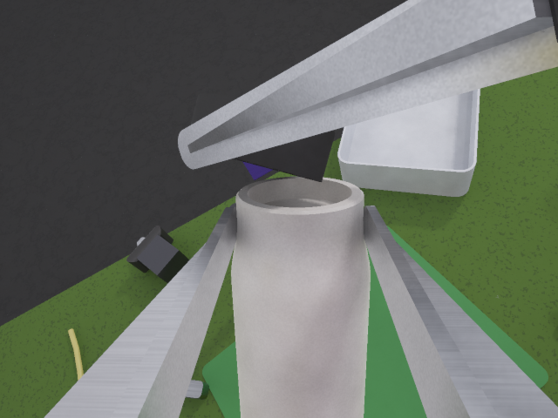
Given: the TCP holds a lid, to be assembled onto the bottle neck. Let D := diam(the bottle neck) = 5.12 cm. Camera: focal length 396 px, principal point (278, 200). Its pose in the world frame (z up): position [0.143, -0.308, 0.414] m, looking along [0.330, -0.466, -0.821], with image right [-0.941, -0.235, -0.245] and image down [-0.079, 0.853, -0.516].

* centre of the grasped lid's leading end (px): (254, 164)
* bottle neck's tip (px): (299, 191)
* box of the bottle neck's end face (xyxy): [238, 176, 361, 210]
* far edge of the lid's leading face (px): (253, 164)
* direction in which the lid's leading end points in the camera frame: [-0.26, 0.96, 0.07]
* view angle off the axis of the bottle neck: 74 deg
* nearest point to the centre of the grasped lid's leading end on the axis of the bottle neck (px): (299, 164)
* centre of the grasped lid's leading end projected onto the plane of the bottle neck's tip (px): (255, 190)
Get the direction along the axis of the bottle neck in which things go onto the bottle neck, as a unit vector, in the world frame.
[0.00, 0.67, -0.75]
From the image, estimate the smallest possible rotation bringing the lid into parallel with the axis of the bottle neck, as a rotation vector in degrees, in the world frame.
[-18, 8, 7]
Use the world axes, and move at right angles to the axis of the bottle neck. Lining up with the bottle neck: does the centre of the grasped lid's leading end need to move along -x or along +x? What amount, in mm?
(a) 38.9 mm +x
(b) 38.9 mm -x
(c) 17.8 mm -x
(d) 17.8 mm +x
c
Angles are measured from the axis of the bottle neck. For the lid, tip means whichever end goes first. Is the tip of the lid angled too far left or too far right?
Too far left
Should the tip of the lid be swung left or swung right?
It should be swung right.
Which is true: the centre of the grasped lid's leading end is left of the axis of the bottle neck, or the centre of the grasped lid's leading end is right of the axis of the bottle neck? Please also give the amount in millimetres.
17.8 mm left
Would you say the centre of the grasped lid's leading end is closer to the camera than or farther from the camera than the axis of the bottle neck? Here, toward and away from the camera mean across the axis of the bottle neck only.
farther
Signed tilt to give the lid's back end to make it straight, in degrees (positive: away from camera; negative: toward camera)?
-13°
